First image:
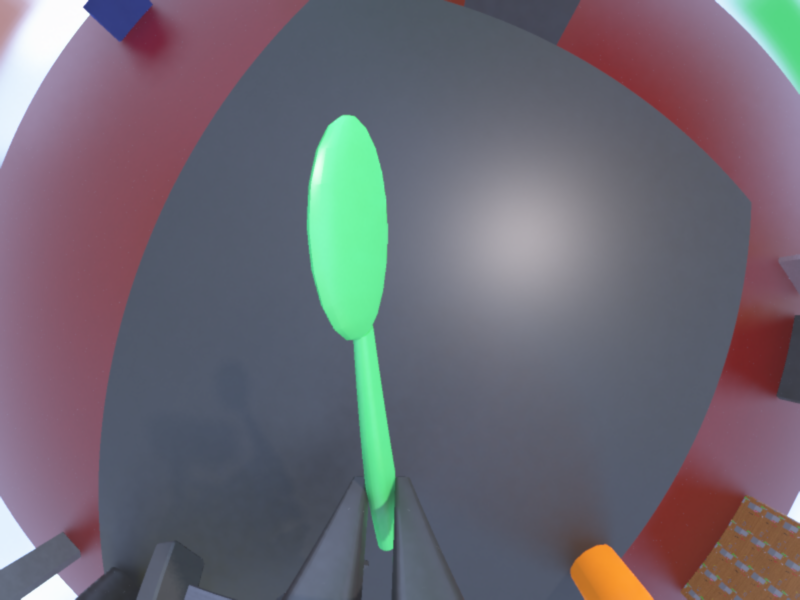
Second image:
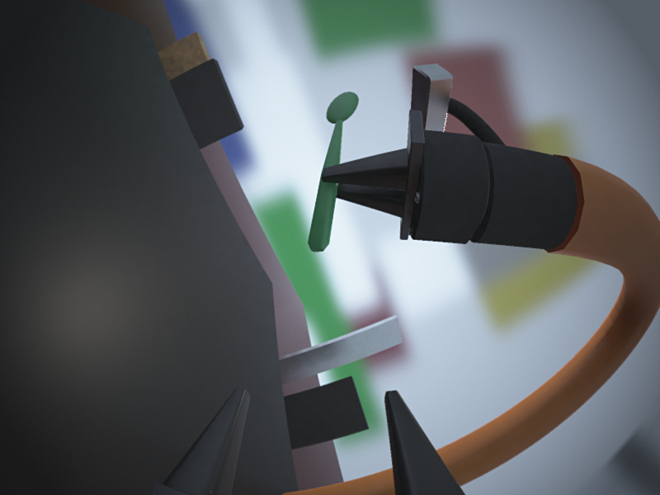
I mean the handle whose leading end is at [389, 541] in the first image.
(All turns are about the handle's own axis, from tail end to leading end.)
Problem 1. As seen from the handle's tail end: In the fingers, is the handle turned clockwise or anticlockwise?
clockwise
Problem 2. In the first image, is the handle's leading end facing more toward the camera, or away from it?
away
